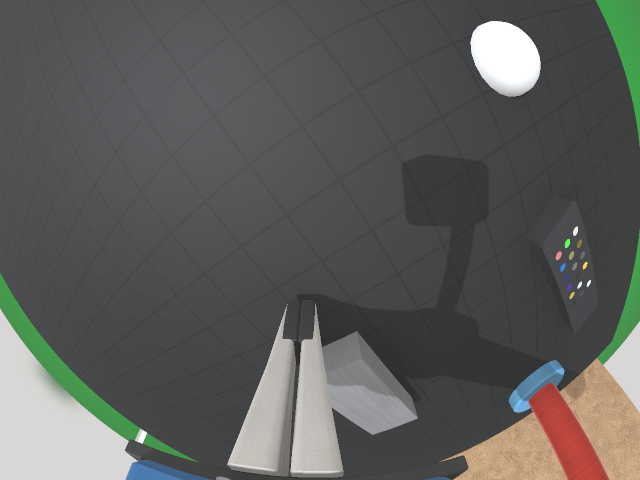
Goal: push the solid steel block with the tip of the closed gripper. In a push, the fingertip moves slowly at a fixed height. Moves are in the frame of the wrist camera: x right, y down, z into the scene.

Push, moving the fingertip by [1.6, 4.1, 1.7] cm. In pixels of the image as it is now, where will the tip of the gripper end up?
[328, 360]

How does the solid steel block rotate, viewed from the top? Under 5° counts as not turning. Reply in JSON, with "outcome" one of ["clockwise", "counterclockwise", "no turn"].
{"outcome": "no turn"}
